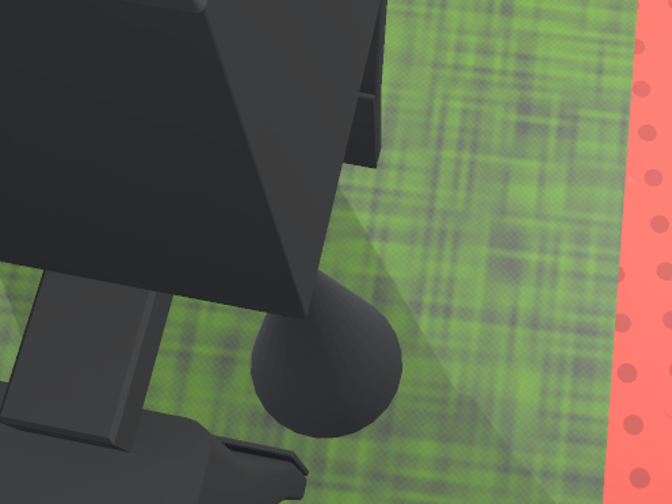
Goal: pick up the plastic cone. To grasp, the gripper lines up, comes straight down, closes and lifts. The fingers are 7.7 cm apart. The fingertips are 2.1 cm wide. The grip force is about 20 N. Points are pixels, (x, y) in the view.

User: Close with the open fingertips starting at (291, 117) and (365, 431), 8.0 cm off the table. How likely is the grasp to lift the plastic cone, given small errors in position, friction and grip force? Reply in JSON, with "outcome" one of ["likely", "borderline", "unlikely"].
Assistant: {"outcome": "borderline"}
